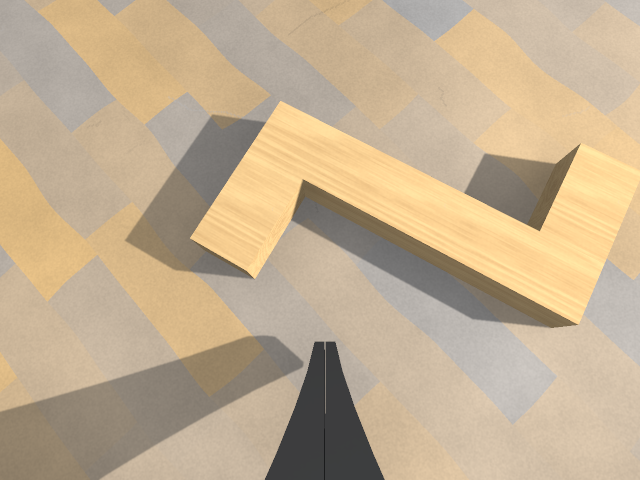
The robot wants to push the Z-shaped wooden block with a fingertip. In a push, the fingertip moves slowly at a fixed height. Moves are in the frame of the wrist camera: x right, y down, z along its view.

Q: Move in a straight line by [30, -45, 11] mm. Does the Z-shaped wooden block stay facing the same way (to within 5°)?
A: Yes
